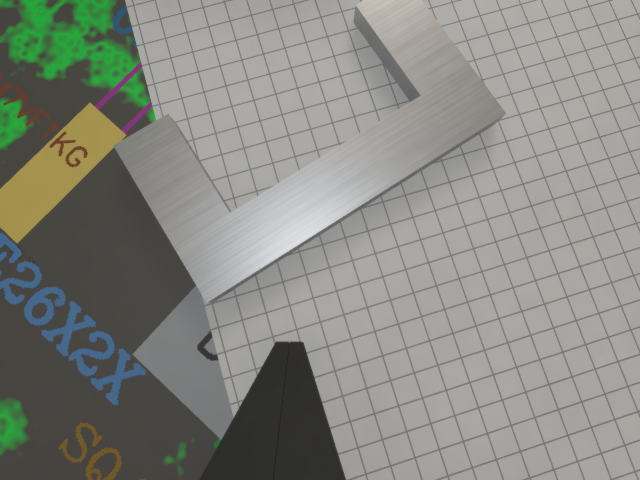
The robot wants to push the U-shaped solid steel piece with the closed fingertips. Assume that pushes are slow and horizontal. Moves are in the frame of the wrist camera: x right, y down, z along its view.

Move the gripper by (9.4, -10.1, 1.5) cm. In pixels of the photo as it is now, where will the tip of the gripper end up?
(510, 107)

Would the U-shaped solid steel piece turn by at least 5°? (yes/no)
no
